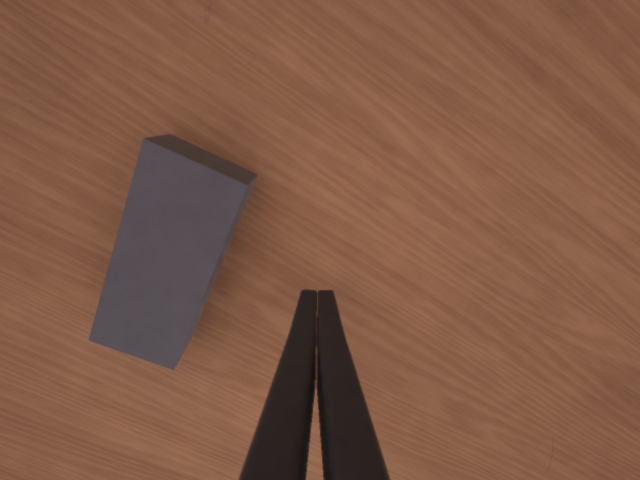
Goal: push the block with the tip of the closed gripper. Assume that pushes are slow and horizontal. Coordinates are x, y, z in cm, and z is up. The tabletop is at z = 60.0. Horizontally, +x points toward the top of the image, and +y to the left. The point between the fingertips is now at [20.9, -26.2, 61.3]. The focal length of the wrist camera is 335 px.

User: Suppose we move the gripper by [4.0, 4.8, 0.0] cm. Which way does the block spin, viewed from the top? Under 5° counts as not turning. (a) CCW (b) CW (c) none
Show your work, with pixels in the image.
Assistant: The push goes from [316, 316] to [156, 202].
In the image, it goes mostly left.
The center of mass is at [172, 258]. Projected to the push's height, it's at [166, 264].
The push's line passes above the center of mass.
Pushing left, above the center of mass, turns it counterclockwise.
Answer: a

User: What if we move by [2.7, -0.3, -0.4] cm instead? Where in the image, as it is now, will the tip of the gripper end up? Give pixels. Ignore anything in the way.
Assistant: [325, 239]

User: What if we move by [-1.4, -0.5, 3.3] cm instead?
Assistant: [333, 430]

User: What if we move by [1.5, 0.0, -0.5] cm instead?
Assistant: [316, 270]

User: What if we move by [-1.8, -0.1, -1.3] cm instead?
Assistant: [319, 337]

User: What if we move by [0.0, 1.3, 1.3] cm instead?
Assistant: [274, 340]
